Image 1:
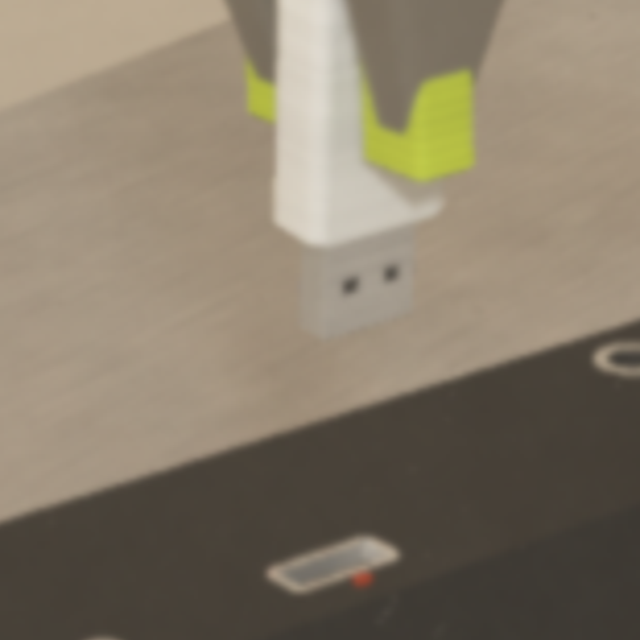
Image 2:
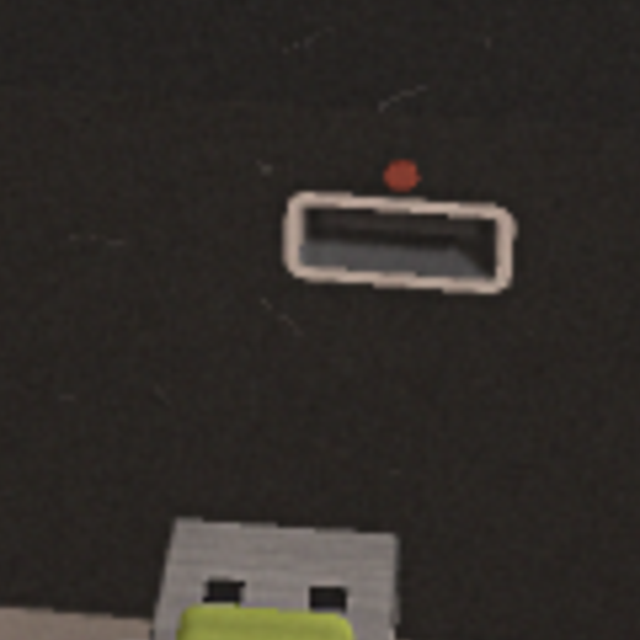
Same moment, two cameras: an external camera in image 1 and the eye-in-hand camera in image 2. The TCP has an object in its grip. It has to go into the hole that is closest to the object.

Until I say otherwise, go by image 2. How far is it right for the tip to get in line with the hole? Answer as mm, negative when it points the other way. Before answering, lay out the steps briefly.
Tip at [285, 560], hole at [398, 242]
Gap along the axis ≈ 27.4 mm
Pushed straight in, it lands at [328, 241]
Its miss has a component of 69.8 px left
Scale that way ≈ 16.08 px/mm
Offset = 69.8 / 16.08 = 4.3 mm
Answer: 4.3
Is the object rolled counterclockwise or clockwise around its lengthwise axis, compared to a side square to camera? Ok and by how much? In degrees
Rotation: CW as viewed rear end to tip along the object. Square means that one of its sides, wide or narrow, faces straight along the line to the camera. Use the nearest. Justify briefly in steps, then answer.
Across its tip, its midline runs from [172, 552] to [398, 568]
Square to the camera, that would run from [173, 542] to [398, 577]
So it's rolled about 6° counterclockwise
Answer: 6 degrees counterclockwise
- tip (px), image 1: [356, 320]
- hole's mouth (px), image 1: [333, 564]
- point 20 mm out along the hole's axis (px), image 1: [327, 395]
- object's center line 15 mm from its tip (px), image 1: [360, 191]
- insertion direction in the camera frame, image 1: [-0.01, 0.91, 0.41]
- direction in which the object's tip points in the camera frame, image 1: [-0.08, 0.87, 0.49]
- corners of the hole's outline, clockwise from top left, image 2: [300, 203], [500, 218], [496, 281], [299, 266]
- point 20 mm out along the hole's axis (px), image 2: [377, 465]
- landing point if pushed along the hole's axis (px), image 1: [363, 552]
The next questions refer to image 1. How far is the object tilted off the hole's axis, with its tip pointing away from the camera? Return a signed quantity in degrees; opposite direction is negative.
5
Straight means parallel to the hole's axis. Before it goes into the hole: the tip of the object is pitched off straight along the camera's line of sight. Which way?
Away from the lens
